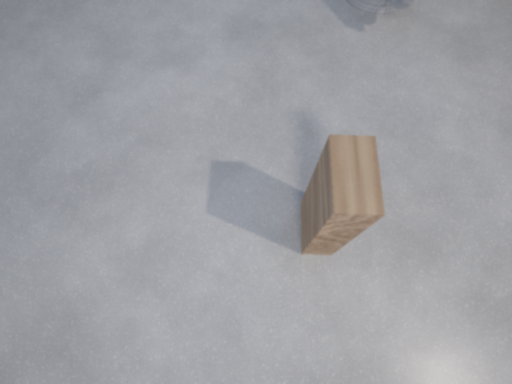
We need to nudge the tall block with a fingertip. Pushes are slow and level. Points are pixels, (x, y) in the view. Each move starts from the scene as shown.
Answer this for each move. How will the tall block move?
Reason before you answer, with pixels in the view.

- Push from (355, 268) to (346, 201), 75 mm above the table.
Center of mass: (330, 207)
The push is 75 mm up, and the edge of the base is 18 mm past the center of mass.
Tipping takes table friction over about 0.2, and most tables have more.
Answer: It starts to tip over.

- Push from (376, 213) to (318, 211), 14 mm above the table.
Center of mass: (330, 207)
Looking along the push, its line passes 8 mm right of the center of mass.
Pushing on the right turns it counterclockwise.
Answer: It slides, and turns counterclockwise by about 40° (seen from above).
